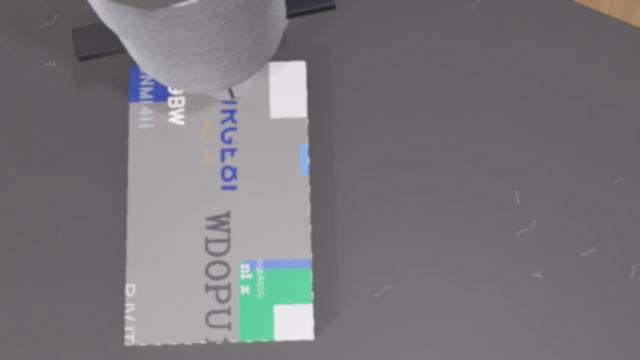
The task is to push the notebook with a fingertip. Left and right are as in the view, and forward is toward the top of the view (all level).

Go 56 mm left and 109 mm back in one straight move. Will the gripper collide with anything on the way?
No
